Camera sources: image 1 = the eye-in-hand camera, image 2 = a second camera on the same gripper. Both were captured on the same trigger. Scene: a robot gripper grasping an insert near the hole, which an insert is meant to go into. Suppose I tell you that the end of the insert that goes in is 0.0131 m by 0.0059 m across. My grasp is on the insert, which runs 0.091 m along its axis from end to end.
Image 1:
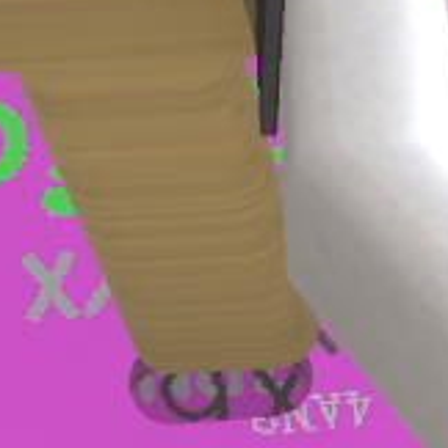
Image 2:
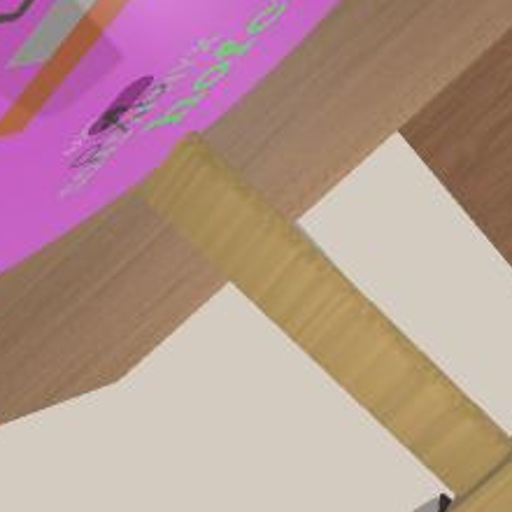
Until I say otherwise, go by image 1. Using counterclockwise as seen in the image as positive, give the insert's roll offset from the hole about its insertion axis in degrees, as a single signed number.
-5

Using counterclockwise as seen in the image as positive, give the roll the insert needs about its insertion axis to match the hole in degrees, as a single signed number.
5

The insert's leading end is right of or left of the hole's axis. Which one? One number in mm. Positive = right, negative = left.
0.0

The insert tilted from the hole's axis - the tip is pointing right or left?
right

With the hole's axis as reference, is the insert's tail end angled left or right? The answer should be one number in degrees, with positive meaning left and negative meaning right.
9

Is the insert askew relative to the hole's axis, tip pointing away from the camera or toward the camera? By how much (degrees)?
away, 1°

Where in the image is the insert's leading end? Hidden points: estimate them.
[225, 330]

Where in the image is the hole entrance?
[221, 379]

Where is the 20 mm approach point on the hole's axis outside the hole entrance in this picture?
[230, 277]

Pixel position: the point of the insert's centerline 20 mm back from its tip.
[187, 224]

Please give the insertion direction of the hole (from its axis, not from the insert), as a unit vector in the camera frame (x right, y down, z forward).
[-0.01, 0.52, 0.86]

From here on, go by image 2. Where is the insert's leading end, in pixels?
[169, 164]

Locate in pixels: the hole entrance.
[120, 106]

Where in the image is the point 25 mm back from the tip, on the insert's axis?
[301, 292]

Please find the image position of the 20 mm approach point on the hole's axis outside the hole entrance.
[218, 225]

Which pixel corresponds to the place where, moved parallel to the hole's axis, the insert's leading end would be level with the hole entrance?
[121, 105]

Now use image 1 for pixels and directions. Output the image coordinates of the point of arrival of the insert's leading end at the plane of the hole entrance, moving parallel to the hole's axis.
[220, 377]
